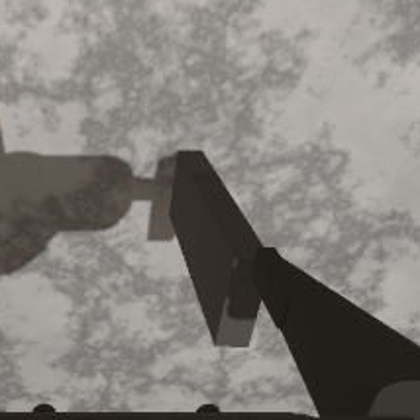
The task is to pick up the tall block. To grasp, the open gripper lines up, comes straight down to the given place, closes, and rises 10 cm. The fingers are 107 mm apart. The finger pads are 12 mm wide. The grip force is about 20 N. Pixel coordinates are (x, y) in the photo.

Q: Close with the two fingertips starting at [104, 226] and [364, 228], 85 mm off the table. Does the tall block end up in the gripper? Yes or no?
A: Yes
